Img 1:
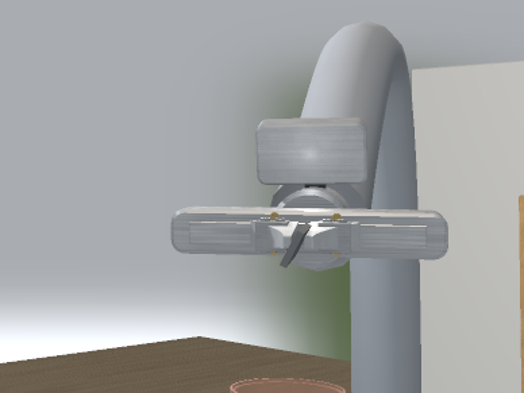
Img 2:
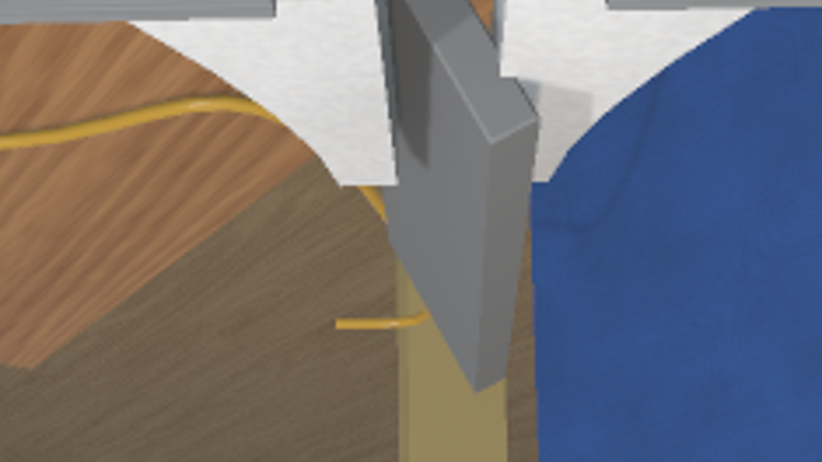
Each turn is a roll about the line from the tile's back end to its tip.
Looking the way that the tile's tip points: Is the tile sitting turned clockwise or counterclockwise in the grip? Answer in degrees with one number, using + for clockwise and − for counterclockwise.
-28

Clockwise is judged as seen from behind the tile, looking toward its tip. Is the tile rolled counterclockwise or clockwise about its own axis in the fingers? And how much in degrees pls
28° counterclockwise

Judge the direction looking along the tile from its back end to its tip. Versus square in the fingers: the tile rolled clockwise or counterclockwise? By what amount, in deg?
28° counterclockwise

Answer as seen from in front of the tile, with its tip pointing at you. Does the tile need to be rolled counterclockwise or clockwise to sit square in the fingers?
counterclockwise
